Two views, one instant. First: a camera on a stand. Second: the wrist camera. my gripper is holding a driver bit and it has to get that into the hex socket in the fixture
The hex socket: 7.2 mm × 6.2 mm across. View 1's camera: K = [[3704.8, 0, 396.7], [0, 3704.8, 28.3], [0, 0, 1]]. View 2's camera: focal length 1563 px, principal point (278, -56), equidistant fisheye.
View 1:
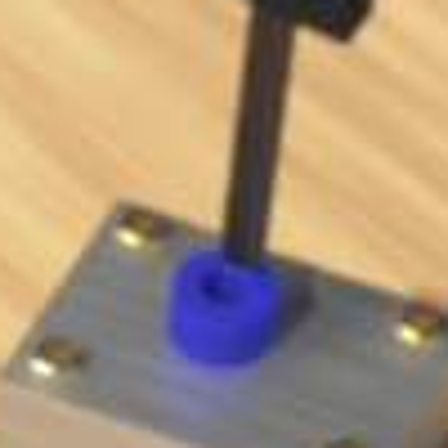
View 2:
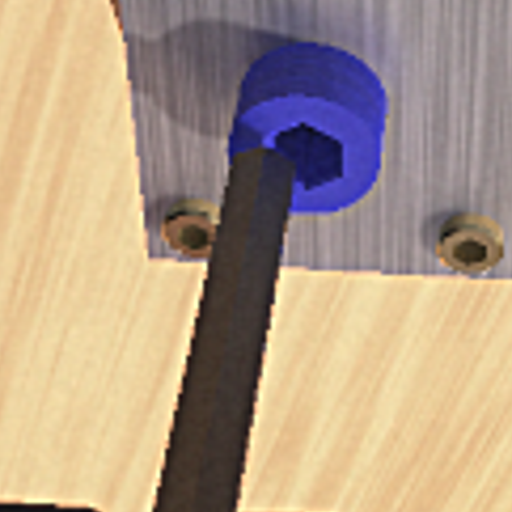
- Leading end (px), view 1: (241, 255)
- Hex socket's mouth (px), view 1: (227, 285)
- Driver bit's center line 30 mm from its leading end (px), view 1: (266, 68)
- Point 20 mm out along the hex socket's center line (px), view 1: (244, 162)
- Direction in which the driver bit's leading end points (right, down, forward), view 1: [-0.13, 0.78, 0.61]
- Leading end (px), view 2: (263, 170)
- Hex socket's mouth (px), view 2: (303, 157)
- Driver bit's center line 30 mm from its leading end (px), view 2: (211, 432)
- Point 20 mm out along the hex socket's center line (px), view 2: (275, 317)
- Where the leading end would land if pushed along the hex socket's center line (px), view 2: (267, 152)
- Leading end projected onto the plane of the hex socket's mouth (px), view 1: (239, 270)
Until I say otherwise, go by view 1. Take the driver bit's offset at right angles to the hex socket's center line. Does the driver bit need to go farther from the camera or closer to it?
Closer to the camera, by 3.0 mm.
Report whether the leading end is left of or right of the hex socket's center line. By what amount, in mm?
Right, 1.2 mm
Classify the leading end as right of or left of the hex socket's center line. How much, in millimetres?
Right, 1.2 mm
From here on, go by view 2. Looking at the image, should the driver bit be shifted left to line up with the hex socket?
No
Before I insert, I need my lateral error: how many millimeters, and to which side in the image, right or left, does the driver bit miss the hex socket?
3.2 mm, left
